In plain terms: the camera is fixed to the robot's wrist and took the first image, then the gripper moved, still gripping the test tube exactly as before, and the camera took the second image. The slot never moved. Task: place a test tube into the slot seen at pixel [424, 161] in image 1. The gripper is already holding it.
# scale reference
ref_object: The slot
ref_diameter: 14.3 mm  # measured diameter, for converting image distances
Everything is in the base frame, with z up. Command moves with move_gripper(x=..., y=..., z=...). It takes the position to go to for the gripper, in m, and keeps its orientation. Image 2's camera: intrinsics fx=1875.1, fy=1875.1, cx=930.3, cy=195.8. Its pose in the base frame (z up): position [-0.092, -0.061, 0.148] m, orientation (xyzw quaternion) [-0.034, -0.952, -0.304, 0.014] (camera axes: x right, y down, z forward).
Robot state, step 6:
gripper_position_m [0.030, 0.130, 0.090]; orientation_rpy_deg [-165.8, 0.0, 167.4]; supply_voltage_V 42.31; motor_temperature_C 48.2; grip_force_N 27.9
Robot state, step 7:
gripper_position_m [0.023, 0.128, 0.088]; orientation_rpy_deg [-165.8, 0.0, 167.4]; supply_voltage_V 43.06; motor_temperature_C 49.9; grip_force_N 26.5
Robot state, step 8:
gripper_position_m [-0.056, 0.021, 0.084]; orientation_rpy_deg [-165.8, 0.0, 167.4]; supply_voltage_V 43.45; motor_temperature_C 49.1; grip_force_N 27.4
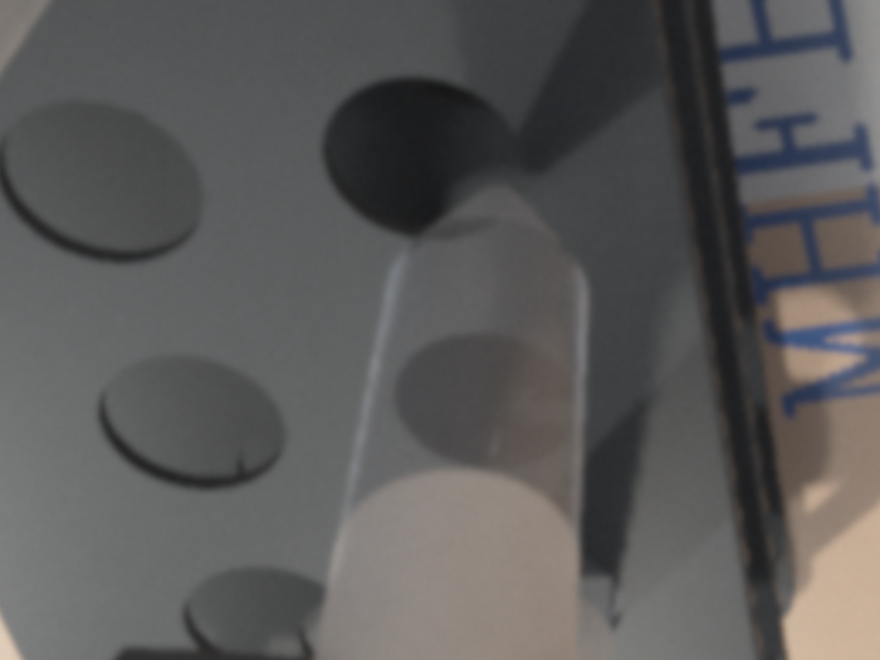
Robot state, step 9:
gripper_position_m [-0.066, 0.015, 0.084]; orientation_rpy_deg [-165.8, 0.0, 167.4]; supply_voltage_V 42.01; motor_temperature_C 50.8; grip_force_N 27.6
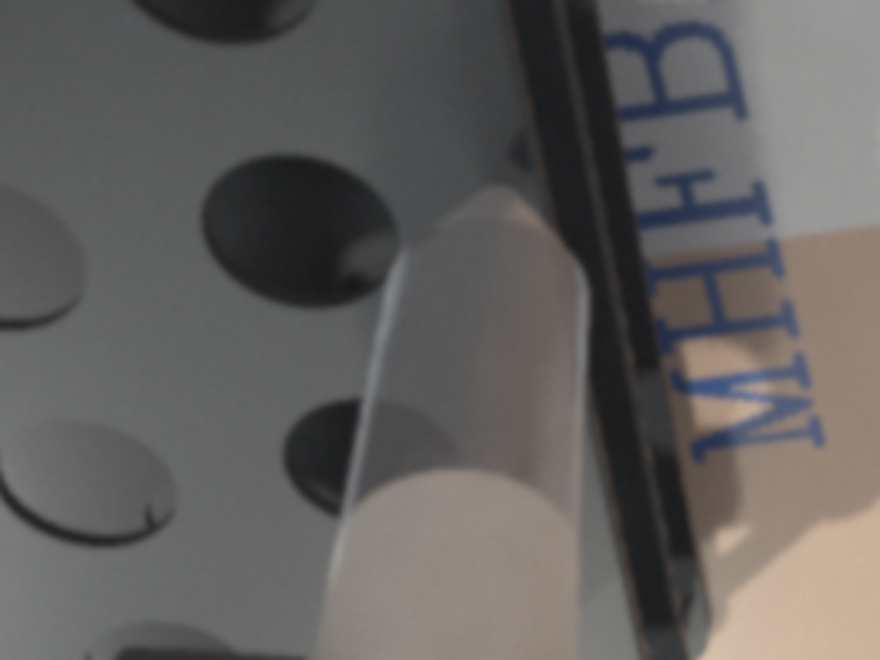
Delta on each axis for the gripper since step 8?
[-0.010, -0.006, 0.000]

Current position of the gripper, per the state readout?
[-0.066, 0.015, 0.084]

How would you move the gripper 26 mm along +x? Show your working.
Now at [-0.066, 0.015, 0.084]
Move by [0.026, 0.000, 0.000]
x: -0.066 + 0.026 = -0.040
y: 0.015 + 0.000 = 0.015
z: 0.084 + 0.000 = 0.084
Final answer: move_gripper(x=-0.040, y=0.015, z=0.084)
